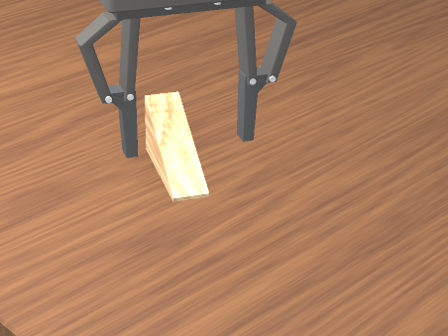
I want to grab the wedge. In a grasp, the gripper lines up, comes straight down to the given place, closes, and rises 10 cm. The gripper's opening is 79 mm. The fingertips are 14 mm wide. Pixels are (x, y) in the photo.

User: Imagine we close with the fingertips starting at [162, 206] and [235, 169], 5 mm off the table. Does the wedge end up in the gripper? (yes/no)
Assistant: no
